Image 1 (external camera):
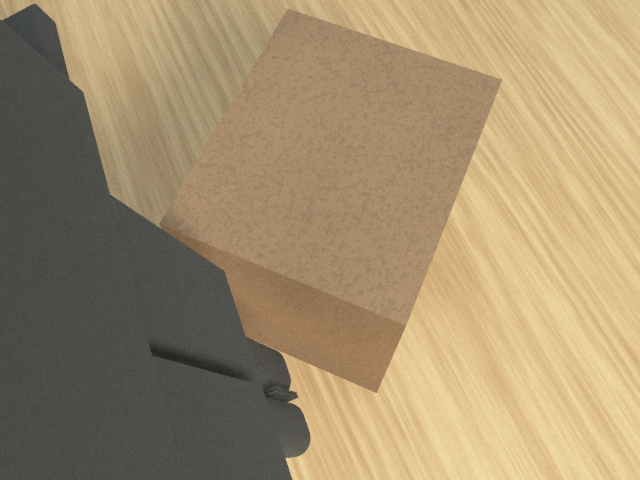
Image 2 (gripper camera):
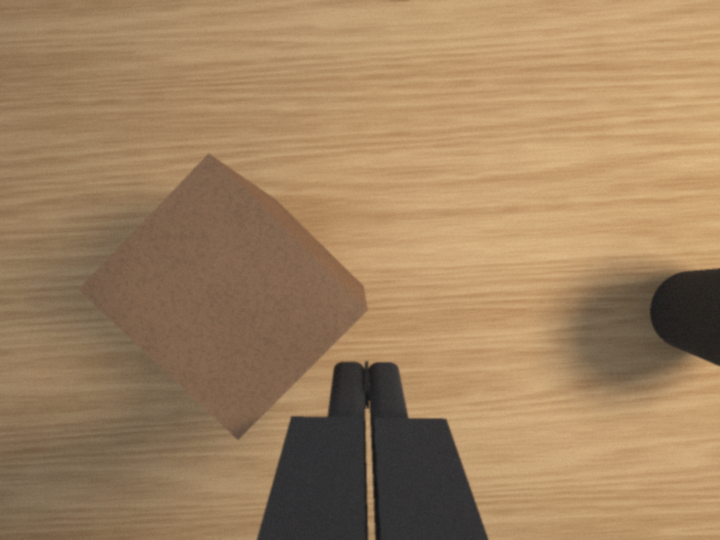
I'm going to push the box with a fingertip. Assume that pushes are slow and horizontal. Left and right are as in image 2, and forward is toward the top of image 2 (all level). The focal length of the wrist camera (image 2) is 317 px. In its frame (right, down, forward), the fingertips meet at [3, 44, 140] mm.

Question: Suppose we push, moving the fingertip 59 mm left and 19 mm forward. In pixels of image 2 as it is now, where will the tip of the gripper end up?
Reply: [232, 327]

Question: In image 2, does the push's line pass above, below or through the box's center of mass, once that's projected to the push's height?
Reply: Below it

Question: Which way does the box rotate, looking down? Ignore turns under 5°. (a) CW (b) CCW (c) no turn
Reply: a
